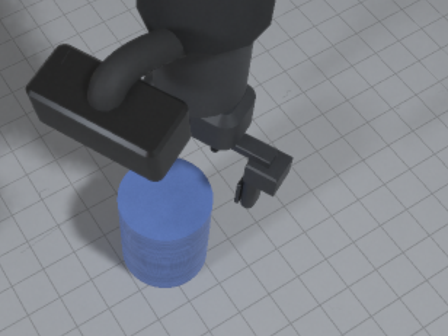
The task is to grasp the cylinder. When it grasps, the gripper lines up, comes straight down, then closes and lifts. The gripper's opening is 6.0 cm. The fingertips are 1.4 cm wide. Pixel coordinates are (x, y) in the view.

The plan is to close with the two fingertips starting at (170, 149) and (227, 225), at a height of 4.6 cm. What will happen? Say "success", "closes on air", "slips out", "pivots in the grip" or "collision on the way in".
slips out
